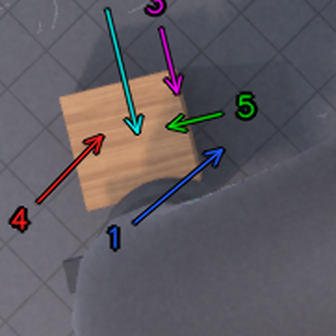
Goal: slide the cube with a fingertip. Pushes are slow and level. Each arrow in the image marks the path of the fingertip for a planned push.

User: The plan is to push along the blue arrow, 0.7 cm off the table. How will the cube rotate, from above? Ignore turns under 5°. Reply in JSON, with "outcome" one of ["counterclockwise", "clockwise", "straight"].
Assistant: {"outcome": "counterclockwise"}
